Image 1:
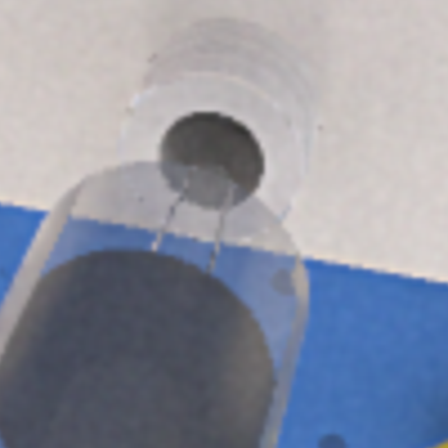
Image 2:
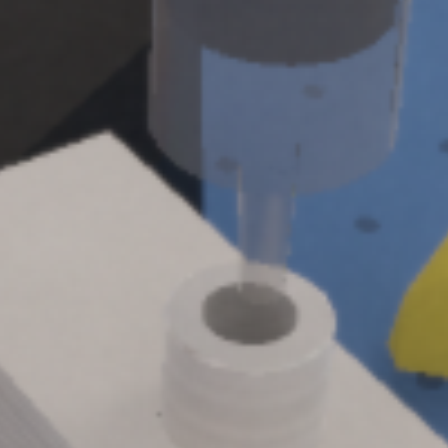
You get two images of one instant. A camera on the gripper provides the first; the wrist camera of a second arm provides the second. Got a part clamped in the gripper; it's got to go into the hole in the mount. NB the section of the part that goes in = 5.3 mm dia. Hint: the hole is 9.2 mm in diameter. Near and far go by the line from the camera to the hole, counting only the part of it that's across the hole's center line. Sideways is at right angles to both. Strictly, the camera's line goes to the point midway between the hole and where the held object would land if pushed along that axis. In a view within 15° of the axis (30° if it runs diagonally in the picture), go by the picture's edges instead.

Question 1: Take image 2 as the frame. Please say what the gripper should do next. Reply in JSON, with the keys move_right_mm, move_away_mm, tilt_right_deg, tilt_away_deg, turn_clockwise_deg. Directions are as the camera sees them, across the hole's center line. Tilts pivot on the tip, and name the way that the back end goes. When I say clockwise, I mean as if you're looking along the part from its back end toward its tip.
{"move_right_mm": -0.9, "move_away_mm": -1.1, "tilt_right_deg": 0, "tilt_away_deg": 0, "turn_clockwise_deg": 0}
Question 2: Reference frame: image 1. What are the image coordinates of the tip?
(209, 185)
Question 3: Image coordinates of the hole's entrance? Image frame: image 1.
(211, 161)
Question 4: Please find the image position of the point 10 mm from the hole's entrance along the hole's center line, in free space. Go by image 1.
(193, 210)
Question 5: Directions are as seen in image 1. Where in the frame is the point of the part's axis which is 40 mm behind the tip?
(122, 418)
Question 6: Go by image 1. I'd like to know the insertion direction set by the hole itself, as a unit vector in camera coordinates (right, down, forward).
[0.00, -0.57, 0.82]
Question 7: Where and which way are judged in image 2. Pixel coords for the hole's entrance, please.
(249, 313)
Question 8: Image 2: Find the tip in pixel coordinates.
(260, 290)
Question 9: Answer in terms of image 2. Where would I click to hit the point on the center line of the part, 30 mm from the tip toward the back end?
(278, 27)
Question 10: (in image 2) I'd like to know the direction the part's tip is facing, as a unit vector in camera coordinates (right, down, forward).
[0.03, 0.82, 0.58]
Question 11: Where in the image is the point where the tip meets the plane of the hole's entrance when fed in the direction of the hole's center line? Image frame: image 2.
(259, 306)
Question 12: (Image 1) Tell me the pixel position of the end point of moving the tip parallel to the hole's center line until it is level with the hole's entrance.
(213, 176)
